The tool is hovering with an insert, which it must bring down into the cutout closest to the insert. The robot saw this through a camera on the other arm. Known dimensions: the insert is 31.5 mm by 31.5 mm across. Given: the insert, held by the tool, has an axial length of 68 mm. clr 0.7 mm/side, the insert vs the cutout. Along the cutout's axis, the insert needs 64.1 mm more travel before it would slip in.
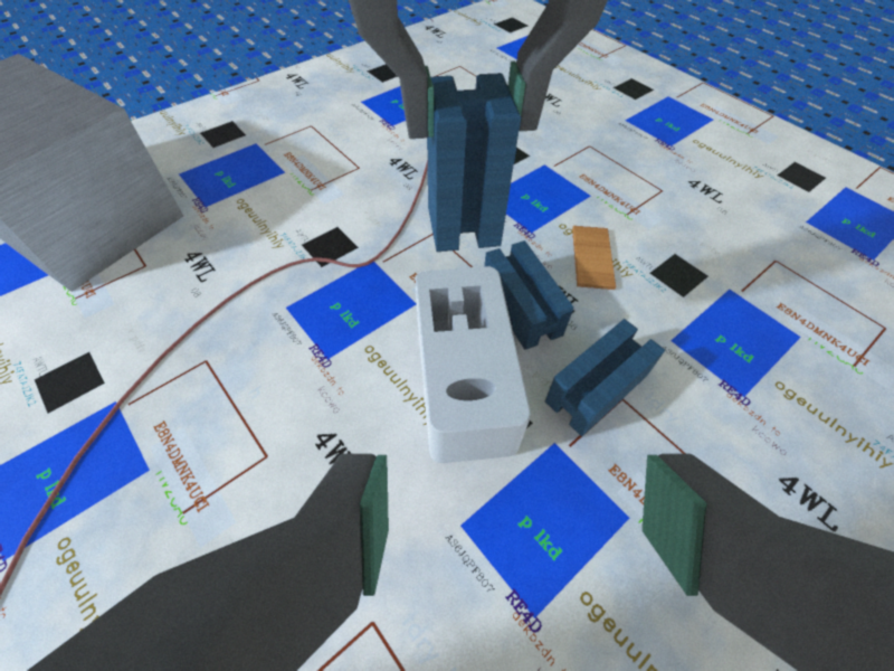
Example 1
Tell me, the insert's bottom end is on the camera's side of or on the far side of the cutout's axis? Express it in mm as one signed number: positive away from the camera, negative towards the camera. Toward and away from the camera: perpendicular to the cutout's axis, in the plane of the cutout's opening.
0.1
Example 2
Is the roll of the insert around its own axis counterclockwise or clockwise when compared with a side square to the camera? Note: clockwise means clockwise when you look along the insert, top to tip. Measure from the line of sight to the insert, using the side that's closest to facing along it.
counterclockwise
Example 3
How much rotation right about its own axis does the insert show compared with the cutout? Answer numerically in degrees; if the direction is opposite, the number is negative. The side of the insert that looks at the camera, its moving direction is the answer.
2
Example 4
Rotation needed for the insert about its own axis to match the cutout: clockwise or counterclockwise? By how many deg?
2° clockwise
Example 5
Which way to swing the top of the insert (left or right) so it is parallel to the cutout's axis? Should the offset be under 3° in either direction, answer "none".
none
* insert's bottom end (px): (463, 228)
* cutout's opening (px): (458, 307)
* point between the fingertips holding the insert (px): (470, 122)
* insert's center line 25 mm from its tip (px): (466, 187)
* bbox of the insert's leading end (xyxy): [431, 206, 496, 252]
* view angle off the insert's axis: 47°
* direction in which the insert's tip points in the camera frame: [-0.02, 0.57, 0.82]
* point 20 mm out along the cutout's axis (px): (459, 286)
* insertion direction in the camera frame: [-0.02, 0.58, 0.82]
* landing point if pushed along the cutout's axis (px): (458, 307)
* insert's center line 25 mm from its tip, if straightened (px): (465, 187)
